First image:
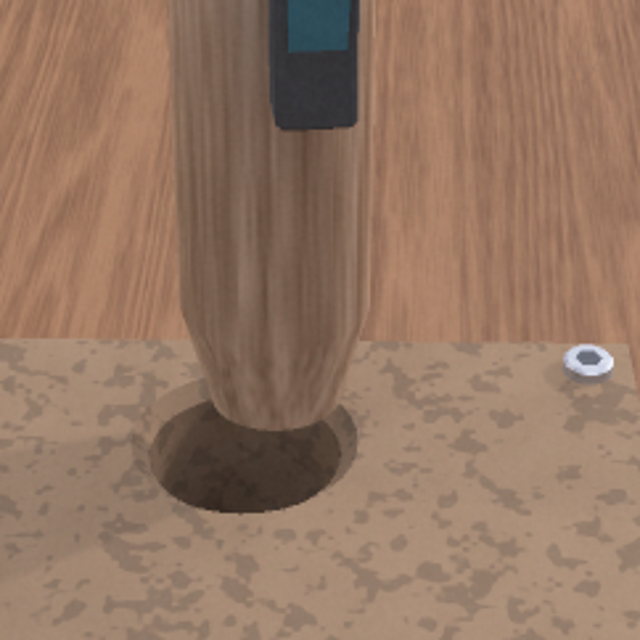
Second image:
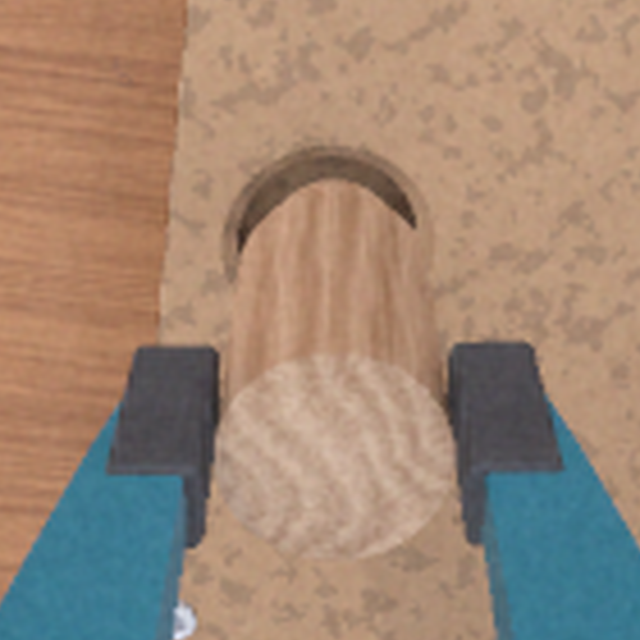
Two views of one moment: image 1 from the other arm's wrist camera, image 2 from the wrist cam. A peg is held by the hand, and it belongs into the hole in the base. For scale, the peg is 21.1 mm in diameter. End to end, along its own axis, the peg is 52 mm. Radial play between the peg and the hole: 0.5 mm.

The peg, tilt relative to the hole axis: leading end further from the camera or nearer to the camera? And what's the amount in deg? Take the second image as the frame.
1 degree further
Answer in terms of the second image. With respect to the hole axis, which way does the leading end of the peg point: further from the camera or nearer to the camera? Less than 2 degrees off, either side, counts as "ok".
ok
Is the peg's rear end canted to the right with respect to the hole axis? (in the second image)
no
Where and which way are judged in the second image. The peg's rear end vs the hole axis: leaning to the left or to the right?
left
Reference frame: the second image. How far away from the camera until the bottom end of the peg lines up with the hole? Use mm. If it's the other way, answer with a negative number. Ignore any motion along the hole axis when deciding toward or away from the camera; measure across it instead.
+3.6
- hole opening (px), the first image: [244, 440]
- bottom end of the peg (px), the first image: [276, 394]
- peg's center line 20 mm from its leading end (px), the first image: [274, 239]
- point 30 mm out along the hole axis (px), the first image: [240, 218]
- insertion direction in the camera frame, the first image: [-0.01, 0.82, 0.57]
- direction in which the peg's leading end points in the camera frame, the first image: [0.00, 0.86, 0.51]
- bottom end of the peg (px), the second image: [333, 238]
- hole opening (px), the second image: [329, 246]
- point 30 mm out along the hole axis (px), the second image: [348, 356]
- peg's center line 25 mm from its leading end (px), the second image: [333, 329]
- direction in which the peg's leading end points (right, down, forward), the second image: [0.06, -0.26, 0.96]
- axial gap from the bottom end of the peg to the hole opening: 6.3 mm
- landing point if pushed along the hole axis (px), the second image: [329, 218]
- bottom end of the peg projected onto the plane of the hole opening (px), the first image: [276, 438]
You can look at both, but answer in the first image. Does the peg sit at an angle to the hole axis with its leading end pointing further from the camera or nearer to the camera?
nearer
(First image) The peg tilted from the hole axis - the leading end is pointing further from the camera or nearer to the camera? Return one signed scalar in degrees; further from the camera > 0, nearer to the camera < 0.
-4
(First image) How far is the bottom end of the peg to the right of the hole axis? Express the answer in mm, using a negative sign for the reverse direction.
+3.6
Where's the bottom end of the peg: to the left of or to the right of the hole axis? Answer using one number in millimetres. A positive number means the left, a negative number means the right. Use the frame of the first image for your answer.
-3.6
